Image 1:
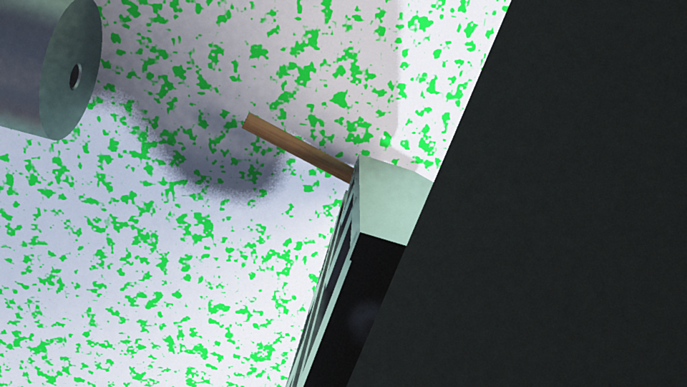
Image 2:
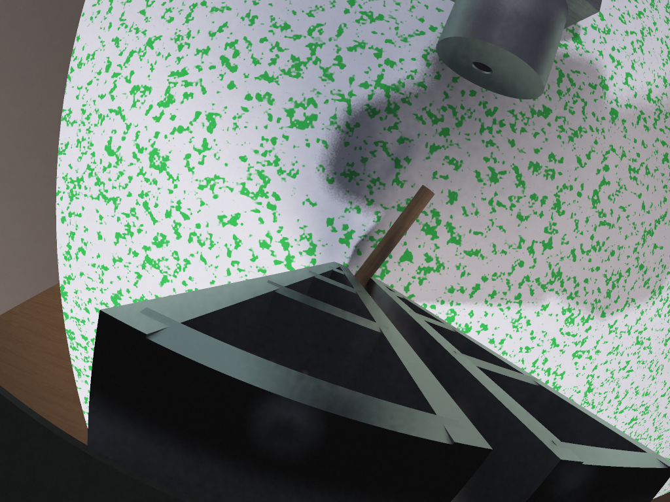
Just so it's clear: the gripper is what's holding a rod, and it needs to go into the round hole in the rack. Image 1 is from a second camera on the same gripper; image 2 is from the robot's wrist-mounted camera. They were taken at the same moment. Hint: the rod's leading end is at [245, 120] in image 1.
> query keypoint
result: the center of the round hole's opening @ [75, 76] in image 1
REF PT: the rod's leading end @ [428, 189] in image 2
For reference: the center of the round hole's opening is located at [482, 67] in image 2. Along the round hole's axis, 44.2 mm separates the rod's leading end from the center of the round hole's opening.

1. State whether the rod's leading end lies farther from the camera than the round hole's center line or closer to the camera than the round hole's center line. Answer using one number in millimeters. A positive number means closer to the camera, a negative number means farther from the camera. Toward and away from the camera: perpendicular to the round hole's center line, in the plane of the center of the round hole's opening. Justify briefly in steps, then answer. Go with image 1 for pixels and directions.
Image 1: leading end at [245, 120], round hole at [75, 76]
Image 2: leading end at [428, 189], round hole at [482, 67]
Let g be the gap along the axis, d the offset away from image 1's camera, and s the offset downward in image 1
s ≈ -1.6 mm
In image 1 it looks 43.0 mm out along the axis: 0.95 g + 0.32 d = 43.0
In image 2 it looks -0.5 mm across the axis (right is positive): -0.54 d - 0.84 s = -0.5
Solving: g = 44.1 mm, d = 3.4 mm
So: -3.4

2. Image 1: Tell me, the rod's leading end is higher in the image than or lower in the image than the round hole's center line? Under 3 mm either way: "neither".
neither

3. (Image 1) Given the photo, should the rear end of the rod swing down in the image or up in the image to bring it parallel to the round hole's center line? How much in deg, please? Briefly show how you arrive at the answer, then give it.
Leading end at [245, 120]
30 mm back along its center line: [337, 168]
If it were straight, that would be at [346, 149]
The difference has a component of 20.9 px down in the image
At about 3.4 px/mm, that's 20.9 / 3.4 = 6.1 mm
Its rear end leans asin(6.1 / 30) = 12° that way, so its leading end points up in the image
So: 12° up

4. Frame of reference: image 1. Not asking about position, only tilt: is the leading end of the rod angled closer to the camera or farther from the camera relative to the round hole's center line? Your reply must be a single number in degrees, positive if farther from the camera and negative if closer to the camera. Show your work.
If it were straight, the rod would be seen about 88° from end-on
It's seen about 92° from end-on
Its rear end leans 92 - 88 = 4° farther from the camera, so its leading end points closer to the camera
So: -4

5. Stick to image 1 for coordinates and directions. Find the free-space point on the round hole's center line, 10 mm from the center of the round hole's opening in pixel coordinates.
[115, 88]

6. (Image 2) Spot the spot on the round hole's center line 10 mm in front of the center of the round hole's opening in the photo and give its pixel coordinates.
[471, 93]

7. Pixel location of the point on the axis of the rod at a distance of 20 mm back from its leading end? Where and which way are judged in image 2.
[391, 238]

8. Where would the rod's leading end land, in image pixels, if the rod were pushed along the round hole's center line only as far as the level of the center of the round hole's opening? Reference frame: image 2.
[479, 71]

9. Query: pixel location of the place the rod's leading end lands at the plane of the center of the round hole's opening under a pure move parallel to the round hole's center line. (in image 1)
[81, 72]

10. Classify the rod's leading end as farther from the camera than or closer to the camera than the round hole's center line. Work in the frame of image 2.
Farther

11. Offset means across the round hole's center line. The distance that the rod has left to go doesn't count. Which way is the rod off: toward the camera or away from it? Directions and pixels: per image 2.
Away from the camera, 3.7 mm.
